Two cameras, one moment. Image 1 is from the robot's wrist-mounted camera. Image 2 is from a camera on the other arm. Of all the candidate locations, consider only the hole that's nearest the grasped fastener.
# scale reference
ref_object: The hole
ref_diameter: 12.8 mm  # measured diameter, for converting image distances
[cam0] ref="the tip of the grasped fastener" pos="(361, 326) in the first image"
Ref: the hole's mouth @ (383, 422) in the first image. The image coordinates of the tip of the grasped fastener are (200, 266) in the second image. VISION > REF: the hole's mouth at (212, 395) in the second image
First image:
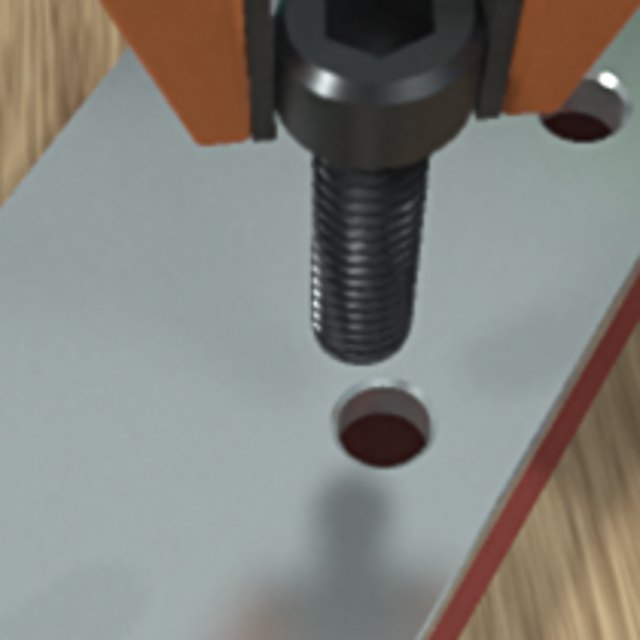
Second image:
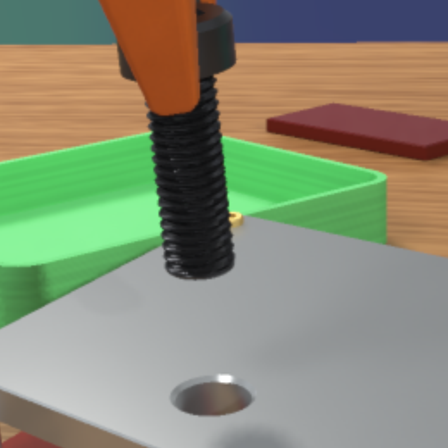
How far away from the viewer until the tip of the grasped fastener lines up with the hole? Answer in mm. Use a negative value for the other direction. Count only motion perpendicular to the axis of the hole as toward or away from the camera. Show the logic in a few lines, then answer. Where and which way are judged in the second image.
The second image: tip at (200, 266), hole at (212, 395)
The first image: tip at (361, 326), hole at (383, 422)
Let g be the gap along the axis, d the offset away from the second image's camera, and s the offset to the right in the second image
s ≈ 0.3 mm
In the second image it looks 21.2 mm out along the axis: 0.88 g + 0.47 d = 21.2
In the first image it looks -3.6 mm across the axis (right is positive): -0.95 d - 0.31 s = -3.6
Solving: g = 22.1 mm, d = 3.7 mm
So: -3.7
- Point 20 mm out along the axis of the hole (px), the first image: (391, 333)
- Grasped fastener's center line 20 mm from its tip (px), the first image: (368, 208)
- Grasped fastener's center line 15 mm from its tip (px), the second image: (190, 183)
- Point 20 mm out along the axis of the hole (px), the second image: (200, 287)
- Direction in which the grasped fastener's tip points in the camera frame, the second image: [0.16, 0.95, 0.27]
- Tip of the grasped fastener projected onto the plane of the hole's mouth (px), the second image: (213, 384)
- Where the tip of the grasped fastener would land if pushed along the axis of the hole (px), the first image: (356, 426)
